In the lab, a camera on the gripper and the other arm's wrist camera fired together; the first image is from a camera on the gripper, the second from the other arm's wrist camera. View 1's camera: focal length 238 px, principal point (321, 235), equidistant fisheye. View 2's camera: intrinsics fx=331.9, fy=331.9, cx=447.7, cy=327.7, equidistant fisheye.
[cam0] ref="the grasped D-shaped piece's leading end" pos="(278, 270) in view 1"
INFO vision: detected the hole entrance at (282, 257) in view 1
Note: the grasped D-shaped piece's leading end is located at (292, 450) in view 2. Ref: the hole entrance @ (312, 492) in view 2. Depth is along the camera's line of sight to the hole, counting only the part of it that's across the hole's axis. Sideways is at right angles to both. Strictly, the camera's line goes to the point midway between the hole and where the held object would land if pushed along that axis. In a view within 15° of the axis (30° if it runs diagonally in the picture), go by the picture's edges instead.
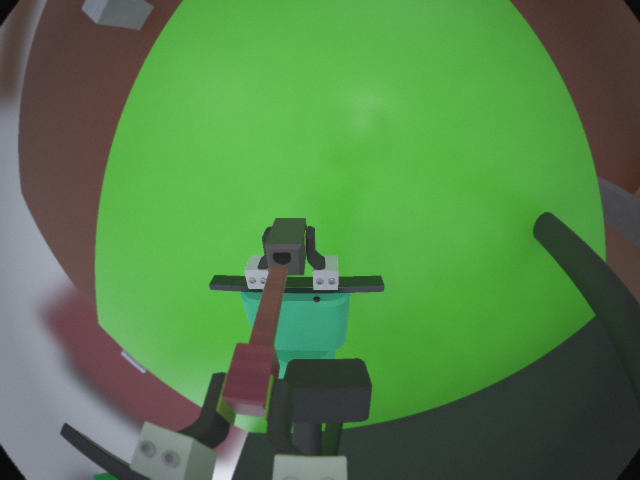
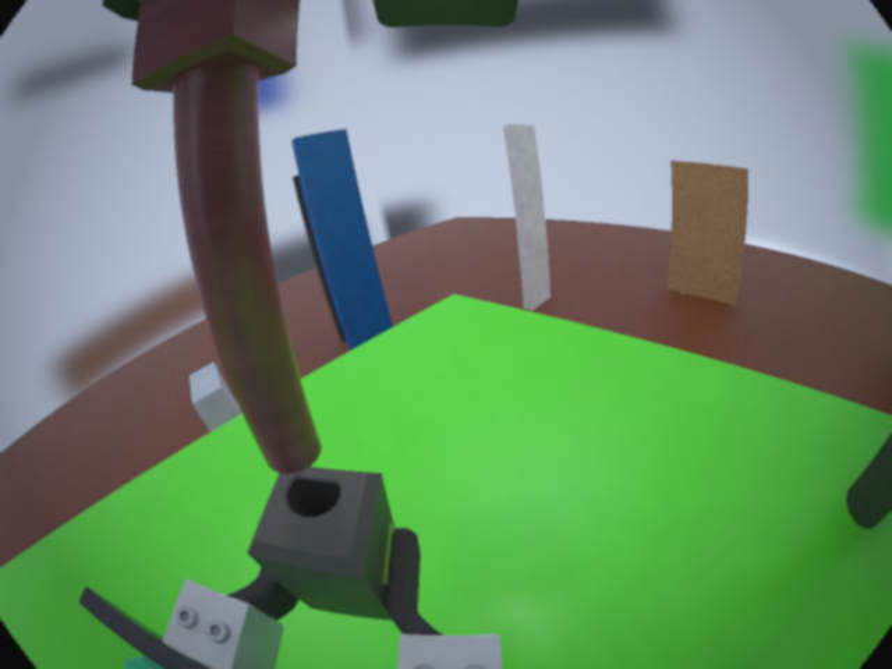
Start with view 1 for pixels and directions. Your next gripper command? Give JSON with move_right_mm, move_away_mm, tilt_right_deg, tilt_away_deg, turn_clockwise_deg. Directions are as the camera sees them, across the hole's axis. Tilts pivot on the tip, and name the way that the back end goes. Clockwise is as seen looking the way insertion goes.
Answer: {"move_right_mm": 0.0, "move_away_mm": 0.0, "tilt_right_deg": 0, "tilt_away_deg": 0, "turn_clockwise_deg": 0}

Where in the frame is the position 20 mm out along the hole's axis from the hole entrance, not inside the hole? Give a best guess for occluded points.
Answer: (276, 280)

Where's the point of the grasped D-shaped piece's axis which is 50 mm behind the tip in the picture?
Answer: (259, 351)

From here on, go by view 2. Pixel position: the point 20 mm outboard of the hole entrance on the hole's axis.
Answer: (275, 409)

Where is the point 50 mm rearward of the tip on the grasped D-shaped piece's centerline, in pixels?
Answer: (215, 84)

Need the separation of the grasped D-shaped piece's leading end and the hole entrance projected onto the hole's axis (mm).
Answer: 11.4 mm

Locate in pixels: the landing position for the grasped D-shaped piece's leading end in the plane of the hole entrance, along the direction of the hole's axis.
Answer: (312, 492)

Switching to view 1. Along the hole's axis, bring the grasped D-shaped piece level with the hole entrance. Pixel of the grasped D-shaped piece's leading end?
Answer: (282, 257)
